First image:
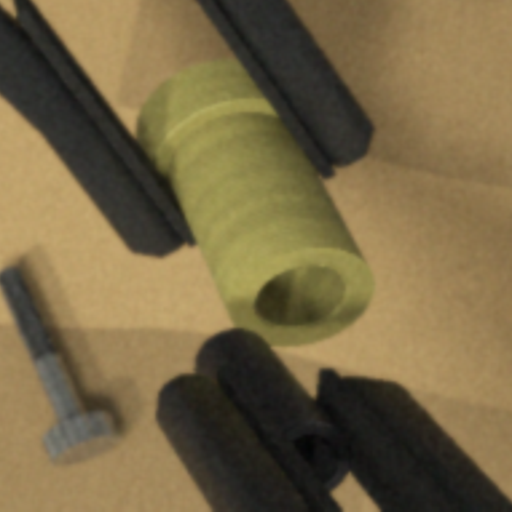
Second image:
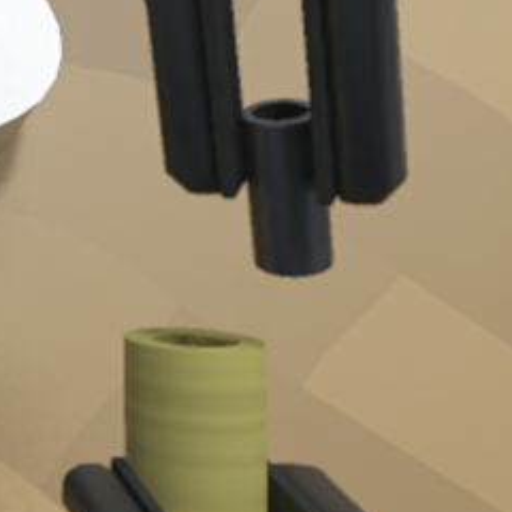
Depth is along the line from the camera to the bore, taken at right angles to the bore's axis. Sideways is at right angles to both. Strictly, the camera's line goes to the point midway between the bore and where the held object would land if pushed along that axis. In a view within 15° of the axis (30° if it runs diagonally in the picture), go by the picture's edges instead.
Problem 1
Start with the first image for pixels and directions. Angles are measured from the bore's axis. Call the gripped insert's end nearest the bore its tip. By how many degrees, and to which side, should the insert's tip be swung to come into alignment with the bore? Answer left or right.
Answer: 9 degrees, right
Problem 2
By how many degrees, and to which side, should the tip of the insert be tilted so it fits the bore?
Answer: 9° to the right
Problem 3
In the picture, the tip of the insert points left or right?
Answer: left
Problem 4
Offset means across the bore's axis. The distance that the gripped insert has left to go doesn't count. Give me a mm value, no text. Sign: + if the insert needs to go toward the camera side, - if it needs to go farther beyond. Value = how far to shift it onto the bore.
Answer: -6
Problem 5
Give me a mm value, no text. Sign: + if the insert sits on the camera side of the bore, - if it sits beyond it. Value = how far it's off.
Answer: 6
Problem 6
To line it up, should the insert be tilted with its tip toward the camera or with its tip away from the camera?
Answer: Tilt it 19° with its tip toward the camera.
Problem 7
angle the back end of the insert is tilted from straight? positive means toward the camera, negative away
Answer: +19°
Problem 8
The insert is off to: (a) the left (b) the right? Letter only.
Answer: a
